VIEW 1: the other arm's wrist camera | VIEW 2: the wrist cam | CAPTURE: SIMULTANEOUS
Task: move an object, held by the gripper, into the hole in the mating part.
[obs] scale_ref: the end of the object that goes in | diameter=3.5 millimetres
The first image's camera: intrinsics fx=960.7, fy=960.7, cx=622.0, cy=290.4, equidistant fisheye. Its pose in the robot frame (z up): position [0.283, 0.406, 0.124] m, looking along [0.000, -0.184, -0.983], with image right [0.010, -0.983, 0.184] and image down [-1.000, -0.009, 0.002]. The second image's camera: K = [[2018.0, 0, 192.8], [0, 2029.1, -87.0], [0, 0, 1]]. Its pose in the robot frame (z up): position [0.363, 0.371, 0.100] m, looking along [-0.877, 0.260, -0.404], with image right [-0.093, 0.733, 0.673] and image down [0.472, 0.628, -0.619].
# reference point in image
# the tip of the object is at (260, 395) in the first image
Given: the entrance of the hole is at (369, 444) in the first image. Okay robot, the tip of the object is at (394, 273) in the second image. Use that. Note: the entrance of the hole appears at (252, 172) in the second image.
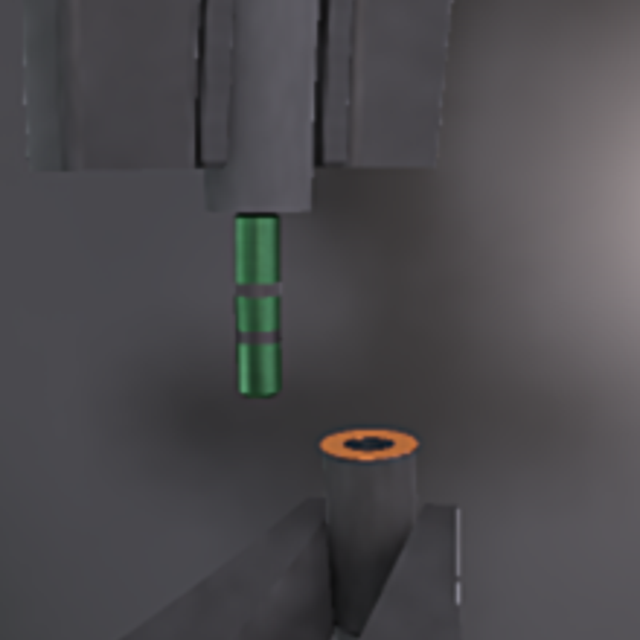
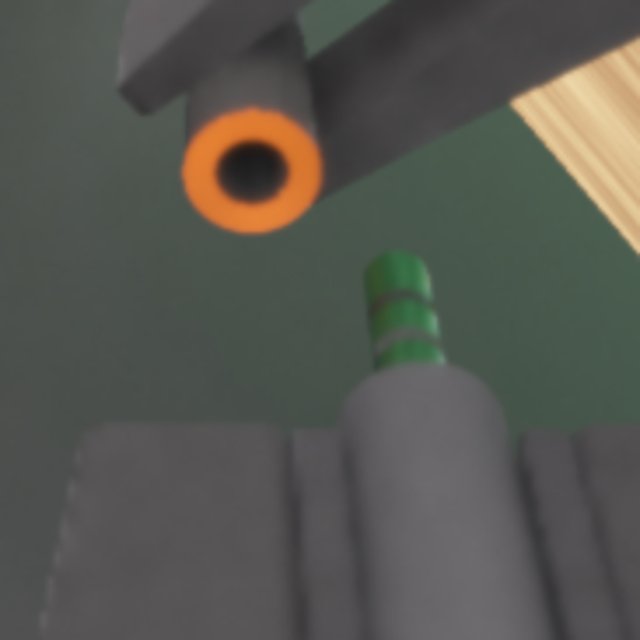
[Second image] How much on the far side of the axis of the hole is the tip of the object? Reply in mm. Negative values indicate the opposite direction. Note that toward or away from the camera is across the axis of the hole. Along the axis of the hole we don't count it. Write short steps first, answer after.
The second image: tip at (394, 273), hole at (252, 172)
The first image: tip at (260, 395), hole at (369, 444)
Let g be the gap along the axis, d the offset away from the second image's camera, and s the offset to the right in the second image
s ≈ 7.2 mm
In the second image it looks 5.8 mm out along the axis: 0.5 g + 0.87 d - 0.05 s = 5.8
In the first image it looks 3.8 mm out along the axis: 0.96 g + 0.21 d - 0.21 s = 3.8
Solving: g = 4.6 mm, d = 4.5 mm
So: +4.5
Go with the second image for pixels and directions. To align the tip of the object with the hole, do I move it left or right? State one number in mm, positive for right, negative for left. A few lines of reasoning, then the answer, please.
Tip at (394, 273), hole at (252, 172)
Gap along the axis ≈ 4.5 mm
Pushed straight in, it lands at (387, 229)
Its miss has a component of 128.0 px right
Scale that way ≈ 17.81 px/mm
Offset = 128.0 / 17.81 = 7.2 mm
So: -7.2
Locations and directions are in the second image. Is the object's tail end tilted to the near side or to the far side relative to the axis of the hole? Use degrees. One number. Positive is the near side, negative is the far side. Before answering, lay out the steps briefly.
If it were straight, the object would be seen about 33° from end-on
It's seen about 33° from end-on
Its tail end leans 33 - 33 = 0°
So: 0
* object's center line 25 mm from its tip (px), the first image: (261, 60)
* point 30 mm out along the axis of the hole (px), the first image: (371, 57)
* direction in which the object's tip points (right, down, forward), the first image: [-0.04, 0.99, 0.13]
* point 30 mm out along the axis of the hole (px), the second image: (270, 531)
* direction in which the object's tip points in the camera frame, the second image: [0.00, -0.38, 0.92]
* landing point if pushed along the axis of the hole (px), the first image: (263, 452)
